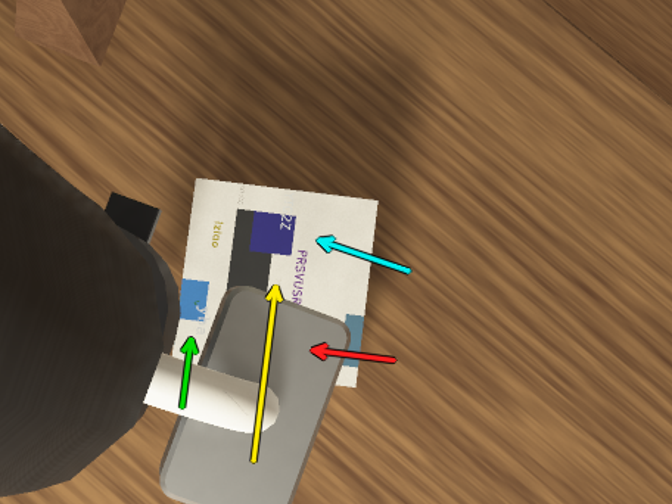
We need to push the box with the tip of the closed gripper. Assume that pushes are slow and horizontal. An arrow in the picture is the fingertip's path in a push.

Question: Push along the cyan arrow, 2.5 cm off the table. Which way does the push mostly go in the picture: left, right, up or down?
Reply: left

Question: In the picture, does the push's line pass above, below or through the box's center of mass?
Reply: Above it

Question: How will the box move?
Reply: It slides, and turns counterclockwise by about 20° (seen from above).
